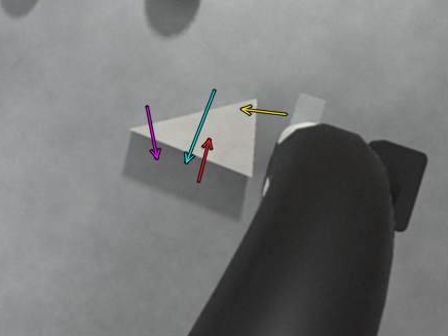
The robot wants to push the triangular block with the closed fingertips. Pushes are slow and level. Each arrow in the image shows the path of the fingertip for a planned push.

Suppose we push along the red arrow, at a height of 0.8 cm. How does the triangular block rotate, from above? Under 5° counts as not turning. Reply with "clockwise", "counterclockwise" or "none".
none
